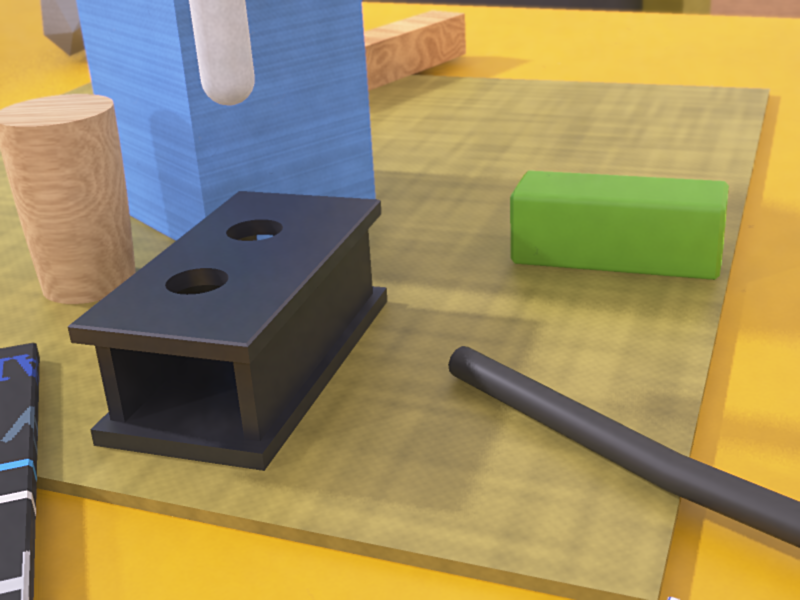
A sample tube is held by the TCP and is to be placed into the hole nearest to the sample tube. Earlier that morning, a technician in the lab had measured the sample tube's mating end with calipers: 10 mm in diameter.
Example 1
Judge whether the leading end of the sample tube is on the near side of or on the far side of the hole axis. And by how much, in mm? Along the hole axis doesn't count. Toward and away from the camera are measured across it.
near side, 3.0 mm

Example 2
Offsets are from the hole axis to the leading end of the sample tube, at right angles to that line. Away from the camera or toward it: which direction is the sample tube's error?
Toward the camera.

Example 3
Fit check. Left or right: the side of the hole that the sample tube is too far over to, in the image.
Left

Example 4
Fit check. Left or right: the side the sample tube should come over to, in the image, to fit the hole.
Right

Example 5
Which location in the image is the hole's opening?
(254, 229)

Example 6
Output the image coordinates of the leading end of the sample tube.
(231, 104)

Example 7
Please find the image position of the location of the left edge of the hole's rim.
(226, 233)

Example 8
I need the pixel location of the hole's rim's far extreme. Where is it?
(253, 219)

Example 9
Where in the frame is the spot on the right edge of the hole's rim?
(282, 226)

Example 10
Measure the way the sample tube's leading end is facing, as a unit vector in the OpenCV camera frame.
[0.06, 0.90, 0.44]

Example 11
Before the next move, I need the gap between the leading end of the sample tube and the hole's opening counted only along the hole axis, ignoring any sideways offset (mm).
27.0 mm

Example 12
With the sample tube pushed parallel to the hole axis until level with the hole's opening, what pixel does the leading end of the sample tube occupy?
(248, 236)
